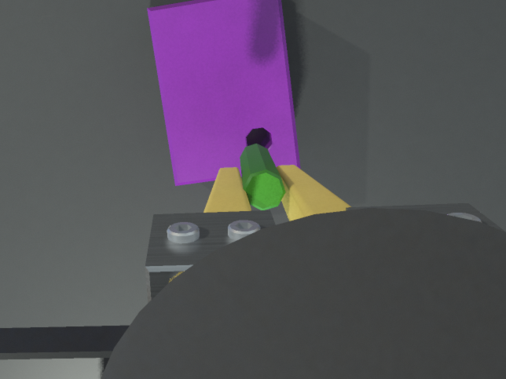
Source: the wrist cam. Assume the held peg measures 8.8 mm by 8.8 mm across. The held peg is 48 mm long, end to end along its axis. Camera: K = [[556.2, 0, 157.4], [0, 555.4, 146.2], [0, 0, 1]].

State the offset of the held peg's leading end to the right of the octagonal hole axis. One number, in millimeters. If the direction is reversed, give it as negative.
-5

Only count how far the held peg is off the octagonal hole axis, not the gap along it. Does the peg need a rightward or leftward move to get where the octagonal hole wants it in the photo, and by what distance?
Rightward, 5 mm

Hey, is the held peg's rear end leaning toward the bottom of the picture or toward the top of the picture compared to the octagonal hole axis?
Up

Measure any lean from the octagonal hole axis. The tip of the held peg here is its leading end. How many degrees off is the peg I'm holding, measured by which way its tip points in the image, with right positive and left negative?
4°

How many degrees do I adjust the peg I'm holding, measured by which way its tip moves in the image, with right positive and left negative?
-4°

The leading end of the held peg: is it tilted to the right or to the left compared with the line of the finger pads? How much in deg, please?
Right, 4 degrees

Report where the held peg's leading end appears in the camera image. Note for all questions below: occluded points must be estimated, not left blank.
(255, 158)

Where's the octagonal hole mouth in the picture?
(259, 140)

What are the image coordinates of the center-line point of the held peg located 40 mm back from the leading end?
(262, 183)

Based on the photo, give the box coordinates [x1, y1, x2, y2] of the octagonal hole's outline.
[246, 127, 272, 153]

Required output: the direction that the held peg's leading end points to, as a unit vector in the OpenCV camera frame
[0.13, -0.13, 0.98]

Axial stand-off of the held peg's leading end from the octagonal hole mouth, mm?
Unclear when looking along the axis: about 19 to 41 mm. A side view would help.

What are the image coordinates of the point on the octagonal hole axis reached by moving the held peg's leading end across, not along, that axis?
(270, 158)

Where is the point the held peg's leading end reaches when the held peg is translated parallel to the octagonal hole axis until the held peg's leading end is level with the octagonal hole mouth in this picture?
(246, 140)

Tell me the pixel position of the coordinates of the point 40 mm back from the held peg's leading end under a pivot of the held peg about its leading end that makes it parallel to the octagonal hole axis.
(272, 194)
